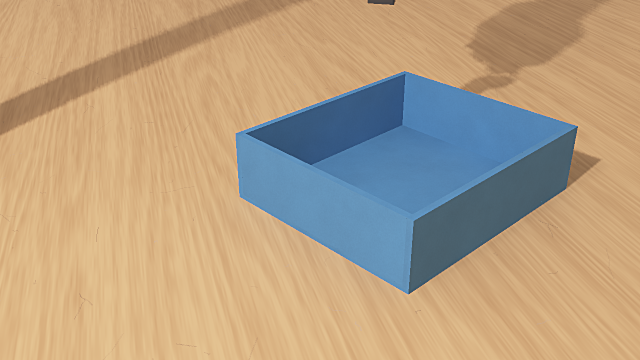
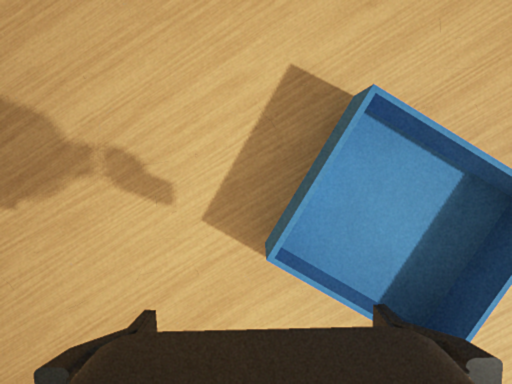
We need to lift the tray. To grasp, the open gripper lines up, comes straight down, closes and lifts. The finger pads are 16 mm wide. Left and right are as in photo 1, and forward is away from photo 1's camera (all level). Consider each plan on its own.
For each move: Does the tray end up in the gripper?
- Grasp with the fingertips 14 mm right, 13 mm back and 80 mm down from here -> Yes
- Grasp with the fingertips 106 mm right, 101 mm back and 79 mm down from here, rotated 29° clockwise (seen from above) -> No
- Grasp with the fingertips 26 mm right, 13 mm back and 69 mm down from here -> Yes
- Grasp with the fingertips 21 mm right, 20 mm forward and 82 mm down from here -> Yes
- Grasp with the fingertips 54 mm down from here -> No
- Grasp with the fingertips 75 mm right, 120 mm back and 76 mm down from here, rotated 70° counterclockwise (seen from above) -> Yes
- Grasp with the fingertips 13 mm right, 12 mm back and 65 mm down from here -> Yes
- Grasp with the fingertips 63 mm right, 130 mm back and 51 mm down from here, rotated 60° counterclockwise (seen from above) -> No
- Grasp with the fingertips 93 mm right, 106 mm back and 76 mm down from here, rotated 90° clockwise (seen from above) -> Yes
